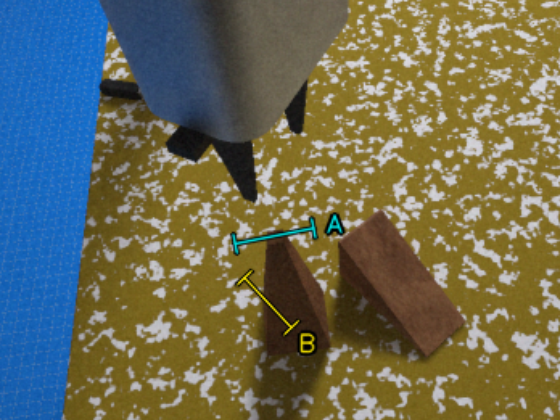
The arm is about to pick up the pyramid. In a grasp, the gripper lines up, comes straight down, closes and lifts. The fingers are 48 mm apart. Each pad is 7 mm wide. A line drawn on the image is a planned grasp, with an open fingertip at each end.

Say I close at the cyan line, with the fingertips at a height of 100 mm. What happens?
The fingers miss it, and close on air.
